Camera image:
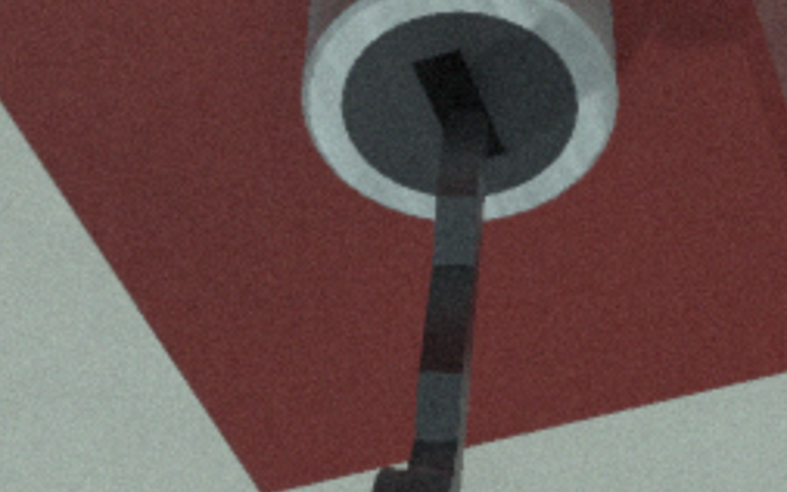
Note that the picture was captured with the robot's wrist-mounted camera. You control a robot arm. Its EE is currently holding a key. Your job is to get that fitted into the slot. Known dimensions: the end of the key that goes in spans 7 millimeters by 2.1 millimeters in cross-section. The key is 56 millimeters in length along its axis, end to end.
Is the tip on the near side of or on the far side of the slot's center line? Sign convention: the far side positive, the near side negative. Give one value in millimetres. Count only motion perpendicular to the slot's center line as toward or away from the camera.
1.0
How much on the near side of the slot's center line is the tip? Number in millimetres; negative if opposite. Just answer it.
-1.0
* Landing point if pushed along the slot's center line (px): (468, 123)
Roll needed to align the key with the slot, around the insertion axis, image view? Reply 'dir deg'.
ccw 19.4
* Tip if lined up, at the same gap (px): (459, 111)
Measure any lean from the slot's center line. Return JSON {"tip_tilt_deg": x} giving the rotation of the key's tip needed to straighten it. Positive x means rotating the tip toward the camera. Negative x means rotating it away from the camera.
{"tip_tilt_deg": -2.8}
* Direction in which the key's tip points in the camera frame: [0.06, -0.76, 0.65]
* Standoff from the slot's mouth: 0.3 mm
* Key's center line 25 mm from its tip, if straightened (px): (464, 468)
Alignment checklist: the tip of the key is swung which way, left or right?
right
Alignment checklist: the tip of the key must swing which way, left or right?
left
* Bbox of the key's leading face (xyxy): [448, 110, 487, 140]
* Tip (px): (468, 126)
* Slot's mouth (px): (459, 108)
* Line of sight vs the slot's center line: 38.9°
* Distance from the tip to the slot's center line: 1.1 mm
